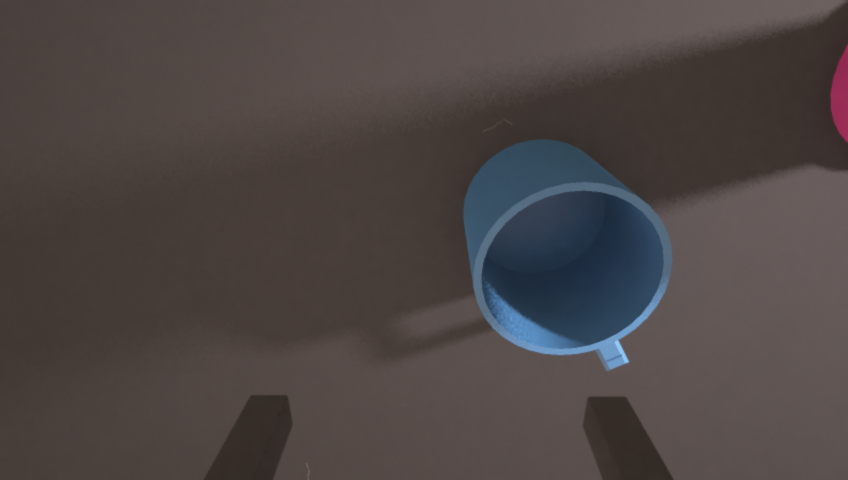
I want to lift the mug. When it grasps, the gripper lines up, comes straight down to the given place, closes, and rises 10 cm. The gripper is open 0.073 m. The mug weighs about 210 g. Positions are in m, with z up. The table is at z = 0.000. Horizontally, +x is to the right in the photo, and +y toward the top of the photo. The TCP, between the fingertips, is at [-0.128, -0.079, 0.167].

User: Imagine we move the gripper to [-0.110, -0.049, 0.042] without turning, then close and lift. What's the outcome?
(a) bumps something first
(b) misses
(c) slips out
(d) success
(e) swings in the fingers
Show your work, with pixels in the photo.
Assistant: Open fingertips: [396, 161] and [553, 160]
Their height above the table: 0.042 m
Way in: a finger hits the mug at [574, 183].
Answer: a

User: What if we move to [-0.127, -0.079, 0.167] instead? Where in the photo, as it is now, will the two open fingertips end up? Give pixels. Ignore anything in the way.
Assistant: [293, 410] and [588, 412]
